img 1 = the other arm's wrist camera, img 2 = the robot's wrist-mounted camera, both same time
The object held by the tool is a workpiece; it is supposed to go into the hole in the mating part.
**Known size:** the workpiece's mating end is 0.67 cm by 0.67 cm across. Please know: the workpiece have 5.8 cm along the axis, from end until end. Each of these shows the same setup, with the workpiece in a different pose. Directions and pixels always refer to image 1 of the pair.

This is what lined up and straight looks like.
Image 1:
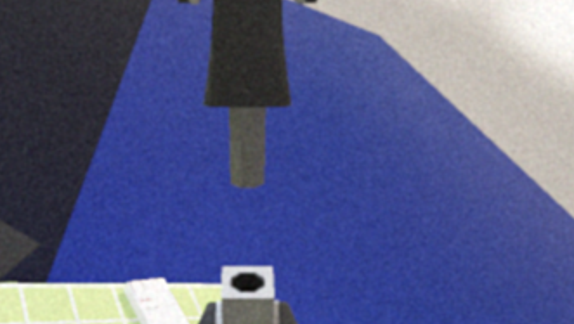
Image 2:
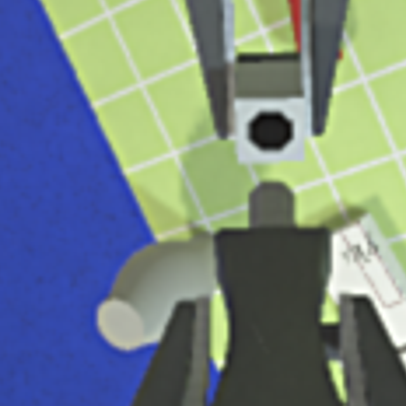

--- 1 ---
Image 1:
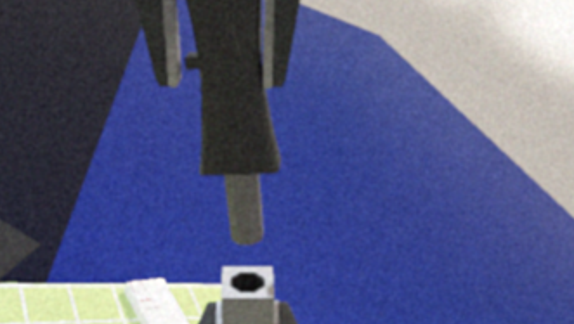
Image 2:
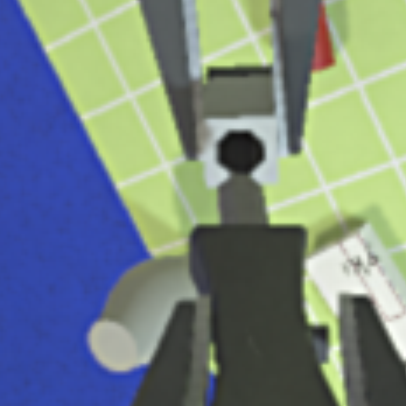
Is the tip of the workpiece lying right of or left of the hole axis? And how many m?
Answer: 0.000 m
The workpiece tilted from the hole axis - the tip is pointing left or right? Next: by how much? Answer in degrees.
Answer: 4.7° right
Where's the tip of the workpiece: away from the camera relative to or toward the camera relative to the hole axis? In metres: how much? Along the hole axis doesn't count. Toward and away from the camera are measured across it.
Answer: 0.002 m away
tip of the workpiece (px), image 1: (247, 237)
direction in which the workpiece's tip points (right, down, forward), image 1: [0.08, 0.85, 0.52]

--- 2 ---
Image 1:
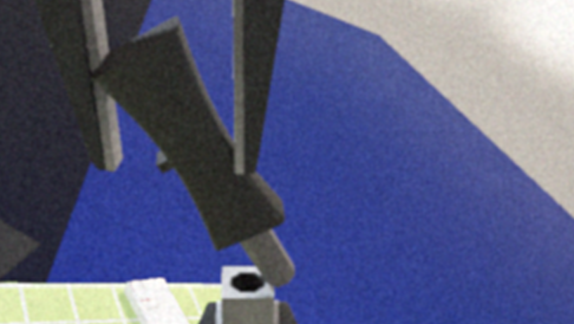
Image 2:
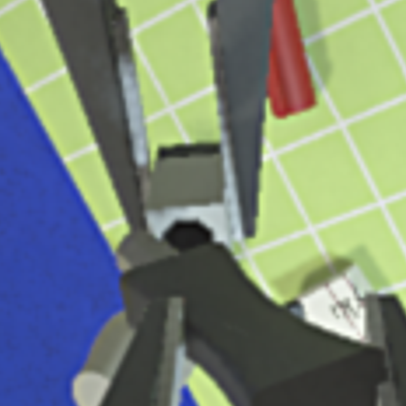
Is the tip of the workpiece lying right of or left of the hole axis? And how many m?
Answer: 0.007 m right
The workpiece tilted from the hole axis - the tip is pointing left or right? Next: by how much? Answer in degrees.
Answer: 25.6° right
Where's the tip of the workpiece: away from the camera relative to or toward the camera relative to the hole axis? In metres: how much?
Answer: 0.000 m
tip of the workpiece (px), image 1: (281, 275)
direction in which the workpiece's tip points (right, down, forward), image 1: [0.44, 0.66, 0.61]

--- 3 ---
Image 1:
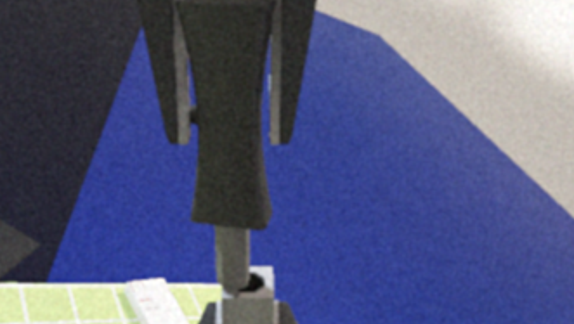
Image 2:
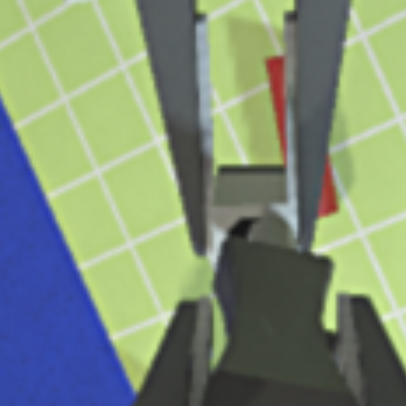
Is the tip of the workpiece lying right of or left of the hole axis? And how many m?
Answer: 0.003 m left
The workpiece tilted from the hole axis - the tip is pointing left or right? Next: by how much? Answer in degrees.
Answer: 0.1° right
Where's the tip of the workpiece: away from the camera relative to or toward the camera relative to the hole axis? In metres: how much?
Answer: 0.001 m toward
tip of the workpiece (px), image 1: (233, 281)
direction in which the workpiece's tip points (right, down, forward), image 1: [0.00, 0.84, 0.55]
